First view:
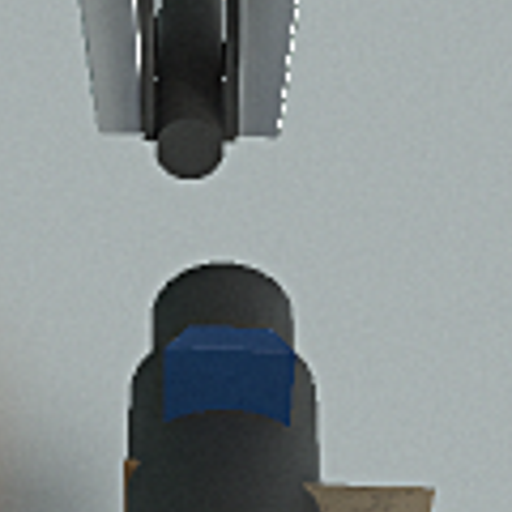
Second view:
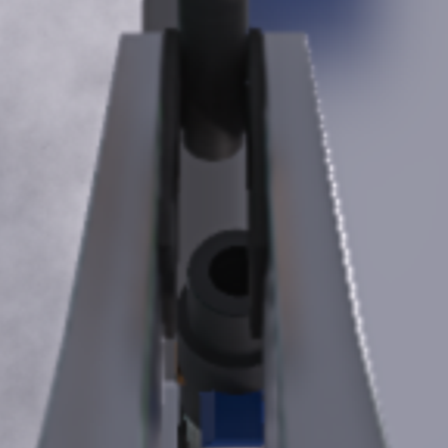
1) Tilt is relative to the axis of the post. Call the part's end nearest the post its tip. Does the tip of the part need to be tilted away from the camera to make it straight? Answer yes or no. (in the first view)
yes
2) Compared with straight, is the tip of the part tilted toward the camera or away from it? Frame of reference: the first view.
The tip is tilted 2° toward the camera.
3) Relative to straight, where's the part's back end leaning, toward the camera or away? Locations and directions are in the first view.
It's leaning away from the camera.
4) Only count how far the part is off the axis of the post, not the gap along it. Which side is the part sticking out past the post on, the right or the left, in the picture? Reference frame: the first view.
right
